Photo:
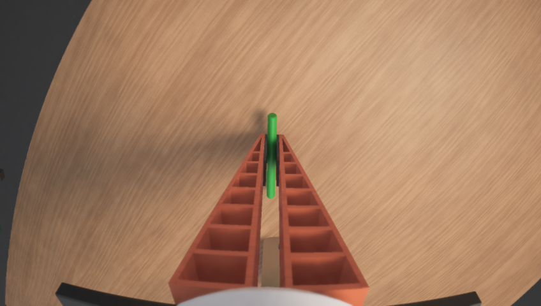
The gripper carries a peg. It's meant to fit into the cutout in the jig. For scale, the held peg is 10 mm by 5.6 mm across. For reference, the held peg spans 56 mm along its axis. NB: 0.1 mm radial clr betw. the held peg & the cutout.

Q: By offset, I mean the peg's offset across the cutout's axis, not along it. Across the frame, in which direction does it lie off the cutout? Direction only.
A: left
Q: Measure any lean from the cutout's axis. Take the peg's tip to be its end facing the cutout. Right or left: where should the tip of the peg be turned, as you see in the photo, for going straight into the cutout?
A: right
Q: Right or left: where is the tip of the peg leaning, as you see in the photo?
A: left
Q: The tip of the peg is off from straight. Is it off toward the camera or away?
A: away
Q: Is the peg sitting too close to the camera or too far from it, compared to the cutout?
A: Too far
